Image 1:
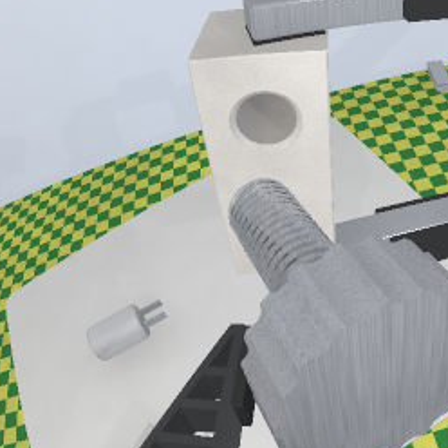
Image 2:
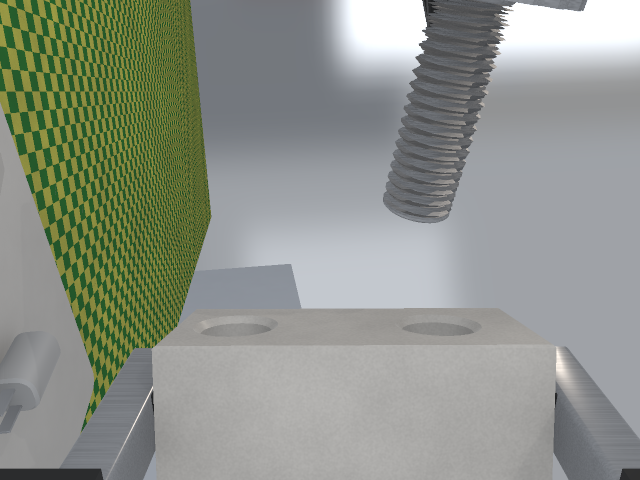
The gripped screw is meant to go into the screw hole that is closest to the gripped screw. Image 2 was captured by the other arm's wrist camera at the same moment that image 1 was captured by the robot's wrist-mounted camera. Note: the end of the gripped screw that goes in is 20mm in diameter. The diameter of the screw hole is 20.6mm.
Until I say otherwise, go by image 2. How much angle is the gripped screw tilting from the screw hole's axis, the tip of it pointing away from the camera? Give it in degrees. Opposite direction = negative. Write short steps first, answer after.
If it were straight, the gripped screw would be seen about 88° from end-on
It's seen about 66° from end-on
Its rear end leans 88 - 66 = 22° towards the camera, so its tip points away from the camera
Final answer: 22
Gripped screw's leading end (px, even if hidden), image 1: (259, 207)
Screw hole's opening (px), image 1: (265, 123)
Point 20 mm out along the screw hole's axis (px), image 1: (260, 159)
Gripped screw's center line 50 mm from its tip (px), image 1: (334, 313)
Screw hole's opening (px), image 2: (437, 324)
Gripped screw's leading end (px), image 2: (415, 207)
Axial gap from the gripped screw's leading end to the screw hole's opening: 34.0 mm
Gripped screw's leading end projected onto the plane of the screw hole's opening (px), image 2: (414, 324)
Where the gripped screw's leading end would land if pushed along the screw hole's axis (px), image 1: (267, 139)
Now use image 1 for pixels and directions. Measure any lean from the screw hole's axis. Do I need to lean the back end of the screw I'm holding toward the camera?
No.
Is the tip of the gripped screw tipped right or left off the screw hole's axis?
Left
